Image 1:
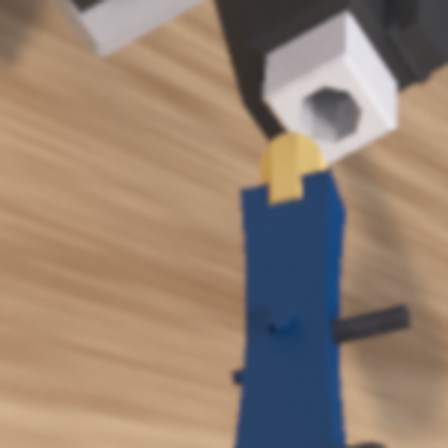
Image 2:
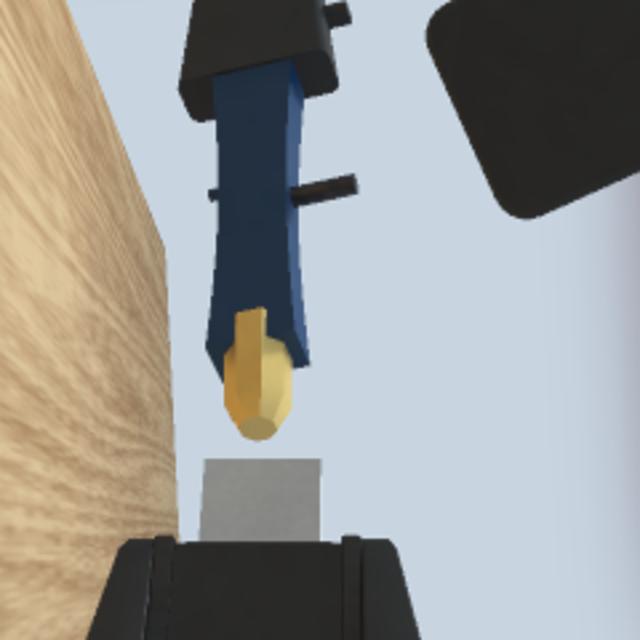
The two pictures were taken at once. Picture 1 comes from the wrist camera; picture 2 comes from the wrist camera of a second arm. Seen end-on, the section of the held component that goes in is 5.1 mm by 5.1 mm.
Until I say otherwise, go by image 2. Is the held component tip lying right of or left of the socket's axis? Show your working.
Leading end at [258, 429], socket at [264, 494]
Gap along the axis ≈ 10.9 mm
Pushed straight in, it lands at [253, 530]
Its miss has a component of 9.2 px left
Scale that way ≈ 13.33 px/mm
Offset = 9.2 / 13.33 = 0.7 mm
Answer: Left
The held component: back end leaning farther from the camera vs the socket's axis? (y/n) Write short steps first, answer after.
Leading end at [258, 429]
50 mm back along its center line: [258, 29]
If it were straight, that would be at [273, 71]
The difference has a component of 42.1 px closer to the camera
At about 8.62 px/mm, that's 42.1 / 8.62 = 4.9 mm
Its back end leans asin(4.9 / 50) = 6° that way, so its leading end points farther from the camera
Answer: No
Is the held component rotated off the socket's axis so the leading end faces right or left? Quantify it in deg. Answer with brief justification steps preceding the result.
Leading end at [258, 429]
50 mm back along its center line: [258, 29]
If it were straight, that would be at [273, 71]
The difference has a component of 16.5 px left
At about 10.29 px/mm, that's 16.5 / 10.29 = 1.6 mm
Its back end leans asin(1.6 / 50) = 2° that way, so its leading end points right
Answer: Right, 2 deg
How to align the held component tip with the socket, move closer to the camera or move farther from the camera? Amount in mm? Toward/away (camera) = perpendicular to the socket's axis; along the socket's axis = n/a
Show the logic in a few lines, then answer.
Image 2: leading end at [258, 429], socket at [264, 494]
Image 1: leading end at [293, 146], socket at [330, 115]
Let g be the gap along the axis, d the offset away from image 2's camera, and s the offset to the right in image 2
s ≈ -0.7 mm
In image 2 it looks 5.2 mm out along the axis: 0.73 g - 0.69 d = 5.2
In image 1 it looks -2.9 mm across the axis (right is positive): -0.61 d + 0.8 s = -2.9
Solving: g = 10.7 mm, d = 3.8 mm
Answer: Closer, 3.8 mm
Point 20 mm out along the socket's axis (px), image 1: [324, 232]
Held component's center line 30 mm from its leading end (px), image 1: [292, 380]
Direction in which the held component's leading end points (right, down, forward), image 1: [-0.03, -0.67, 0.74]
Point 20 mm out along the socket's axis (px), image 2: [271, 317]
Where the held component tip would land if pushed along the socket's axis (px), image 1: [297, 85]
